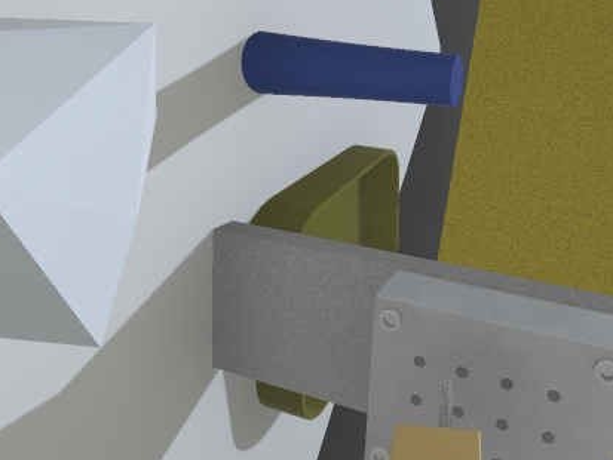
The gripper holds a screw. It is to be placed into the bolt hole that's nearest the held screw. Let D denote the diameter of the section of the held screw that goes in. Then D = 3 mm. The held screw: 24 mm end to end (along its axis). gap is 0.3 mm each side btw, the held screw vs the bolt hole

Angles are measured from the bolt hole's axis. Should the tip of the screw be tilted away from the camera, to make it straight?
Yes
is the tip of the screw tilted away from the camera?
no
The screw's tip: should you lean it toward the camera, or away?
away
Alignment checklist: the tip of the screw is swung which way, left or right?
left
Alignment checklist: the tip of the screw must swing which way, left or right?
right
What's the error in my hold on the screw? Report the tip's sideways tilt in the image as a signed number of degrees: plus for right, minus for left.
-12°
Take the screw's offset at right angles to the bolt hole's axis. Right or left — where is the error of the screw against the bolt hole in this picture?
Left
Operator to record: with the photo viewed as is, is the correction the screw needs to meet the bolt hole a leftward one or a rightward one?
Rightward
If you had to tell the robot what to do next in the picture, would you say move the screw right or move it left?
I'd say move it right.
